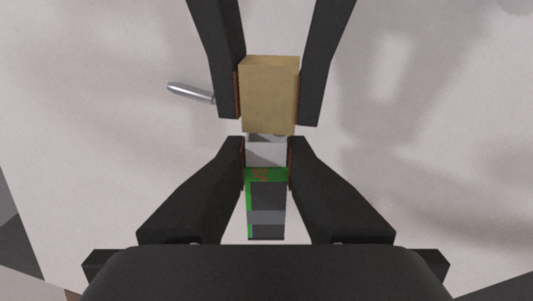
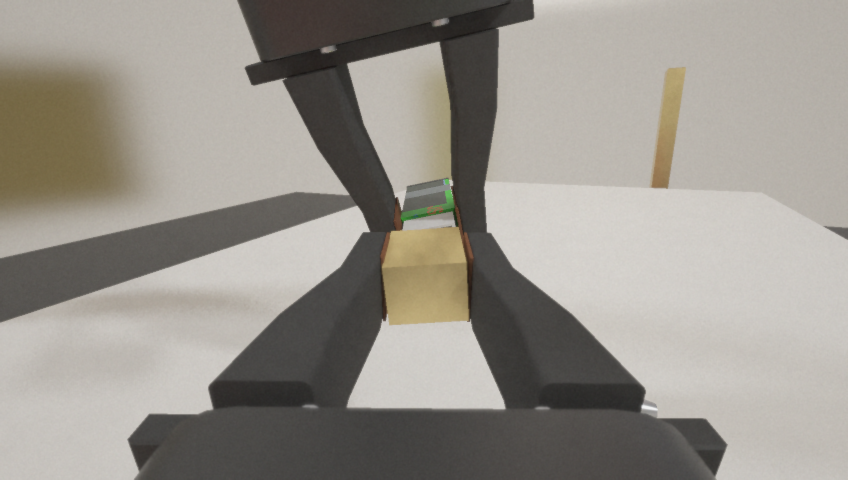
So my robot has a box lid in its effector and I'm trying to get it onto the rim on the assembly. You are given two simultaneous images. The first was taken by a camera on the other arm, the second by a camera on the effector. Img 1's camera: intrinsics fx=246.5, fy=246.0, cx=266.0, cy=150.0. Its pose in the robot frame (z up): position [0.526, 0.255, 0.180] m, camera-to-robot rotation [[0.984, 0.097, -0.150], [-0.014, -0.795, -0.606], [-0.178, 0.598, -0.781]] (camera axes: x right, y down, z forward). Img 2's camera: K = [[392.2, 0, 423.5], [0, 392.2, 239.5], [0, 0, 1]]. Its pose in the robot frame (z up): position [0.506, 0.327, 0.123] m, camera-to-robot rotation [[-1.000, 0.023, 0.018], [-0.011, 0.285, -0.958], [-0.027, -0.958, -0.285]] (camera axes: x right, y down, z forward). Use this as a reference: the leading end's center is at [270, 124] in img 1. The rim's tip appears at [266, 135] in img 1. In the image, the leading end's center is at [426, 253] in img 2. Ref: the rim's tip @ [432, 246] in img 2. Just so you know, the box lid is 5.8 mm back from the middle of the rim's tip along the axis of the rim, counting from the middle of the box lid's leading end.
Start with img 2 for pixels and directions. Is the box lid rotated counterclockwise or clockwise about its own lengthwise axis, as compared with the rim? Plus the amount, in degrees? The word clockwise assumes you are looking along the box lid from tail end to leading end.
7.7° clockwise
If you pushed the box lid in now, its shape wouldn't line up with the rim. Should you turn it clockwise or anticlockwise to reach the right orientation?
Turn it anticlockwise.
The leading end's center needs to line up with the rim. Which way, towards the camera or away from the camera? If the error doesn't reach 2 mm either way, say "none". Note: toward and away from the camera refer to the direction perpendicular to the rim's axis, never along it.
none
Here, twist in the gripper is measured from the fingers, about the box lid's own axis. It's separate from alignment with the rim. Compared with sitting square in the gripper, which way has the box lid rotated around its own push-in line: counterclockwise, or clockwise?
It has rotated counterclockwise, by 4.4 degrees.
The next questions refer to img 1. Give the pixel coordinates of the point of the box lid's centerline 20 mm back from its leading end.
[270, 84]
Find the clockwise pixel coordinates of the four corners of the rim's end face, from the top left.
[247, 128], [284, 128], [287, 143], [244, 143]
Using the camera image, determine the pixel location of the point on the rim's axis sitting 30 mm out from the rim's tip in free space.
[265, 75]
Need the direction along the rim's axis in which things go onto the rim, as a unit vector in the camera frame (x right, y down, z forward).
[0.00, 0.84, 0.54]
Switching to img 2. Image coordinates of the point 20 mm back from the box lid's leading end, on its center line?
[426, 278]
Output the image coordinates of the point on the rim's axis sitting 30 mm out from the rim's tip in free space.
[433, 283]
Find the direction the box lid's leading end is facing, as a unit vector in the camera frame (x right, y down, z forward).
[0.01, -0.36, 0.93]
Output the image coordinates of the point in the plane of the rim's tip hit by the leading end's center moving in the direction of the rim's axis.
[426, 247]
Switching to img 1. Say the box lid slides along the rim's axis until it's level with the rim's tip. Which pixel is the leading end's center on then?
[270, 135]
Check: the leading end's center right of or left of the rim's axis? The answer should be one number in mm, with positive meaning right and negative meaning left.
2
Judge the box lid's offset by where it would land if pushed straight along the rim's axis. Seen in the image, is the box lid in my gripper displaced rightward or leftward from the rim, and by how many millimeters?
Rightward, 2 mm
